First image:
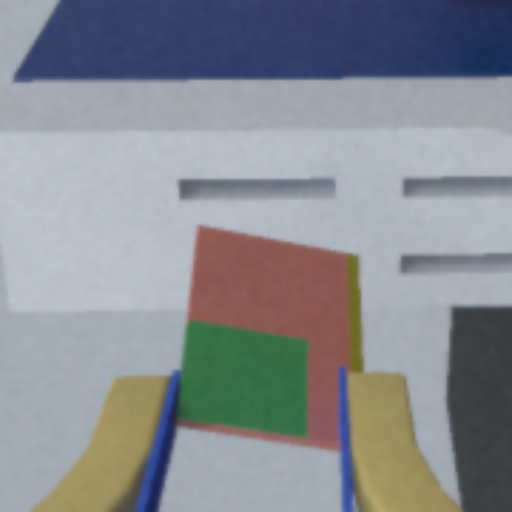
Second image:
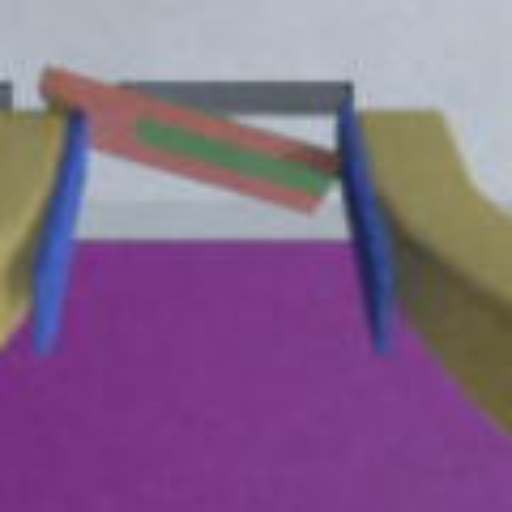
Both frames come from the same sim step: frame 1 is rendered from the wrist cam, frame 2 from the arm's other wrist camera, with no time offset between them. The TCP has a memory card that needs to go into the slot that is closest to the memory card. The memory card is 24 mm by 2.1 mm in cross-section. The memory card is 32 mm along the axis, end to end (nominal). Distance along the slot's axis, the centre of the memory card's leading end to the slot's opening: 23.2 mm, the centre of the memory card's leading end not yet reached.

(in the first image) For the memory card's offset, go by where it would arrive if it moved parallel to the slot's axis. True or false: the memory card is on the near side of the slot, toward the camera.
True
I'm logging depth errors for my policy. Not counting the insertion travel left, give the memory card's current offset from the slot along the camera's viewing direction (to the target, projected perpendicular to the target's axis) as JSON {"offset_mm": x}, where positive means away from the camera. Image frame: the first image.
{"offset_mm": -5}
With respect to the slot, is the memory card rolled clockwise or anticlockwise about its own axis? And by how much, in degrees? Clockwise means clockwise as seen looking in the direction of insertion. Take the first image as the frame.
clockwise, 17°
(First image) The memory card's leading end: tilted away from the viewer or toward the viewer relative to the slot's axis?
toward
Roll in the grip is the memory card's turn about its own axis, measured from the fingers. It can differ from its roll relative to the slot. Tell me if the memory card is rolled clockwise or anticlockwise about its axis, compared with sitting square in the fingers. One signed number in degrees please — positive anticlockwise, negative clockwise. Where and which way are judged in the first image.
-16
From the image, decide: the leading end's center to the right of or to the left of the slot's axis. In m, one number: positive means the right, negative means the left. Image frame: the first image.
0.004
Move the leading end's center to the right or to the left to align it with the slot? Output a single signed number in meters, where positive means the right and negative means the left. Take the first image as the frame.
-0.004
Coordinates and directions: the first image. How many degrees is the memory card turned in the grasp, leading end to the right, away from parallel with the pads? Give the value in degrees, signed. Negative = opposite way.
0
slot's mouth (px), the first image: (257,189)
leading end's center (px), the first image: (277,243)
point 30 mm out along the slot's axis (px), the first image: (246,295)
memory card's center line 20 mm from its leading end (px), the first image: (274,357)
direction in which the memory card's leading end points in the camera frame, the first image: [-0.02, -0.64, 0.77]
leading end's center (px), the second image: (193,169)
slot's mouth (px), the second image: (234,99)
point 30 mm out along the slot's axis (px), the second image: (239,135)
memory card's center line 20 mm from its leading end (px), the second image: (191,141)
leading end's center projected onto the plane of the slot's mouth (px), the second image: (195,136)
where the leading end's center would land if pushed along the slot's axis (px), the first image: (282,167)
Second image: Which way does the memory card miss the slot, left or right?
left
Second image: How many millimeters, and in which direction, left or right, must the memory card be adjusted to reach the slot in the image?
4 mm, right
